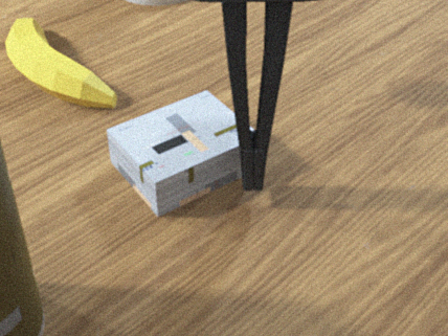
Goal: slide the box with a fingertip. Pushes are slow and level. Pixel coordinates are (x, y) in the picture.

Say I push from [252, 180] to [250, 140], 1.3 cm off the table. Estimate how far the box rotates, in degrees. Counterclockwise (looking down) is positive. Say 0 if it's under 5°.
25
